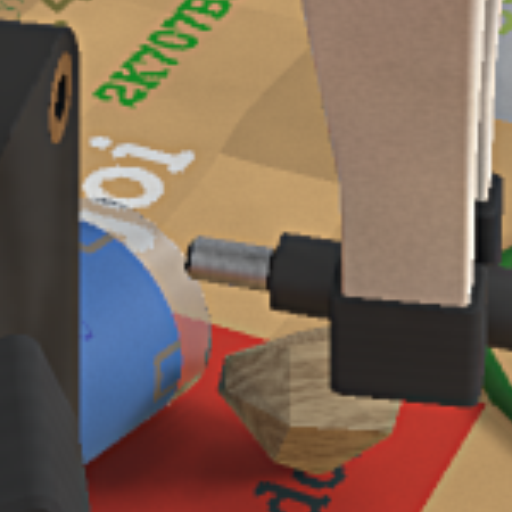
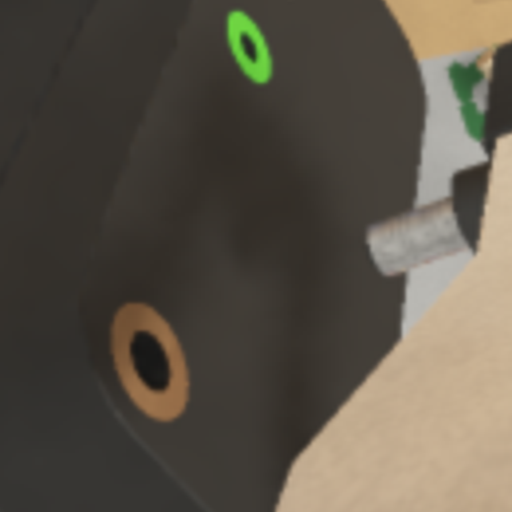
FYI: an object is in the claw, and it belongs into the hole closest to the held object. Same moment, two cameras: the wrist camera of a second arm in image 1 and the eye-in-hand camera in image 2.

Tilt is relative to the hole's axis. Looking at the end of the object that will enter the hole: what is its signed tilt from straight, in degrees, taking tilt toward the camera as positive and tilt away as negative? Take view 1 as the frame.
-2°
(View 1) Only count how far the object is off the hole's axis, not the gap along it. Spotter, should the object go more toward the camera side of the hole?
Yes
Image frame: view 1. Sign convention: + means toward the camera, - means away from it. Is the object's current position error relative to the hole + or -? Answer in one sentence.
The error is -.
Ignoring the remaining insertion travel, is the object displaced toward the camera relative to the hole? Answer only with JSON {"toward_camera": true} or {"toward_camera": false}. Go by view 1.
{"toward_camera": false}
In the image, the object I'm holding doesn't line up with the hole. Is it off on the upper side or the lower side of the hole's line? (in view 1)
lower
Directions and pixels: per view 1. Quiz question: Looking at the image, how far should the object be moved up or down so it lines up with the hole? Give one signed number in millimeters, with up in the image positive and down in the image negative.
+17.5 mm
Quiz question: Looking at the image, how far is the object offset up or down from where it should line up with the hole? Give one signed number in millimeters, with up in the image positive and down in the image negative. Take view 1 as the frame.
-17.5 mm
